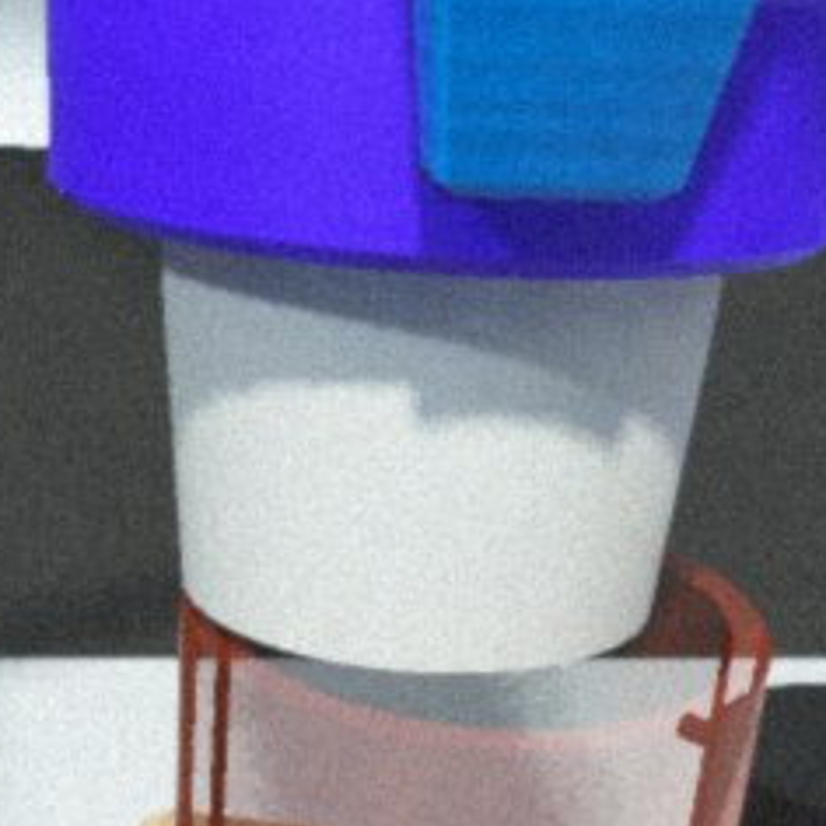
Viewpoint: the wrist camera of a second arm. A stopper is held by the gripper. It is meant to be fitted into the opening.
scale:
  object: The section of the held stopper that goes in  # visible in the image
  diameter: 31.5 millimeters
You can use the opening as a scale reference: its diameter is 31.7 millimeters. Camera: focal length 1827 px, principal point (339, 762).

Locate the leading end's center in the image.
(416, 582)
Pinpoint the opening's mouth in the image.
(475, 607)
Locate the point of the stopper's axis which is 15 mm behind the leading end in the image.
(434, 338)
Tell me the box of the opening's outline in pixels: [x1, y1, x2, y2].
[220, 511, 732, 730]
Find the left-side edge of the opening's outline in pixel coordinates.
(221, 581)
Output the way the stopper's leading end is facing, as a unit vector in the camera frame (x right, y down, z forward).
[-0.05, 0.90, 0.43]
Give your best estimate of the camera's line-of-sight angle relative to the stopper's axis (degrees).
70°
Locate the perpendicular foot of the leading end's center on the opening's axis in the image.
(477, 590)
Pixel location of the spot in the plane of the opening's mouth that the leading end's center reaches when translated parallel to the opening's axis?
(414, 599)
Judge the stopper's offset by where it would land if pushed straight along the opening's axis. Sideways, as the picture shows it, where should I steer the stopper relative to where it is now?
Further right
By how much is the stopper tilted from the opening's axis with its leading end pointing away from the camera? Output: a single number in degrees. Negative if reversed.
-4
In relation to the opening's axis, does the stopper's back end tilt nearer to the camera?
no
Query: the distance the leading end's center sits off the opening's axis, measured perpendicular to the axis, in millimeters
3.8 mm
